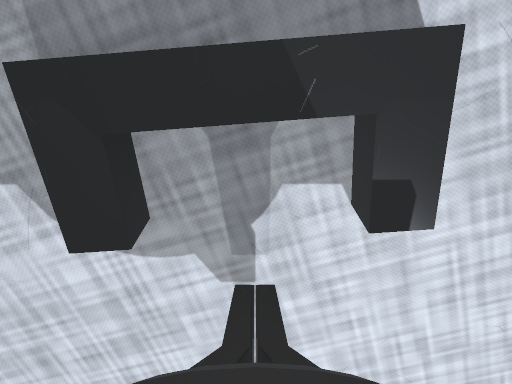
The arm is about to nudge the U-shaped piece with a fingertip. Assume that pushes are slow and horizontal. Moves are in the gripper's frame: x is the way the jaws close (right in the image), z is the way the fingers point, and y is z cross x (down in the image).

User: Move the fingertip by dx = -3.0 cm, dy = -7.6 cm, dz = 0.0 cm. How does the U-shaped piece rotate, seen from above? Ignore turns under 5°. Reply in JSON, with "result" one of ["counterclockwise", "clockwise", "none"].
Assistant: {"result": "clockwise"}

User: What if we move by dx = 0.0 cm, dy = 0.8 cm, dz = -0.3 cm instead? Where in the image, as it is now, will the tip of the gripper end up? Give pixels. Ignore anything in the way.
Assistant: [255, 338]

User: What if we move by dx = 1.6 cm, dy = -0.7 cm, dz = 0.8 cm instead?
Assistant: [304, 274]
